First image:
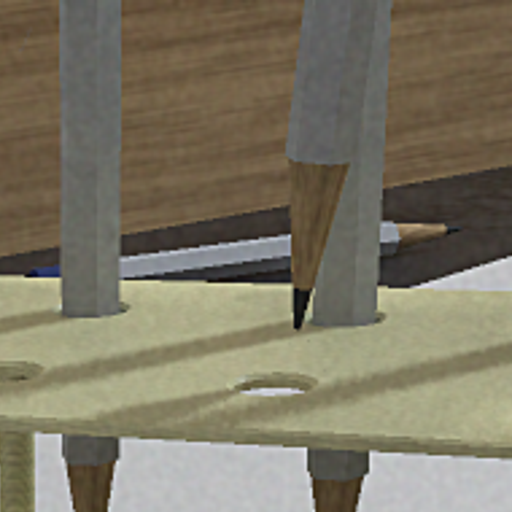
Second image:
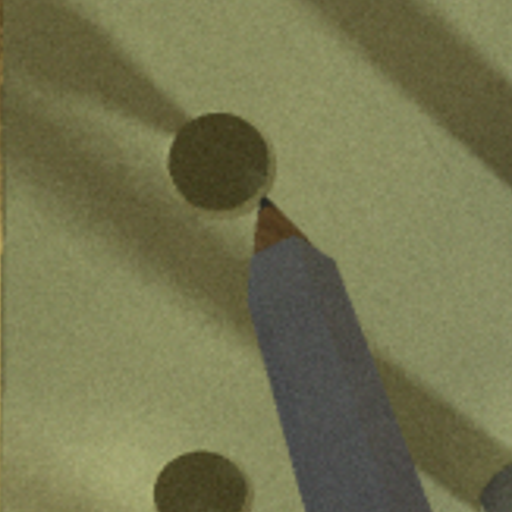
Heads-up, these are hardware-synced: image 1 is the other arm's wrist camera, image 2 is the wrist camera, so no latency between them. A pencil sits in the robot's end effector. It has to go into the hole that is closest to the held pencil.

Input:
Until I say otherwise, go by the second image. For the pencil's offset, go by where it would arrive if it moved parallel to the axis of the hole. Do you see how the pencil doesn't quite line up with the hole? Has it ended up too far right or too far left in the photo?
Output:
It's ended up too far right.
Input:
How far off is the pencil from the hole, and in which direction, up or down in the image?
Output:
2.0 mm down
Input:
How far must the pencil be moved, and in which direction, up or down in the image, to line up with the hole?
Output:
2.0 mm up
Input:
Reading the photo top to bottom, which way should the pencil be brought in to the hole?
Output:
Toward the top
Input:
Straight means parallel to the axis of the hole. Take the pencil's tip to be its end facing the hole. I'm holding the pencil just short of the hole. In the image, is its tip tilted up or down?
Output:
Up
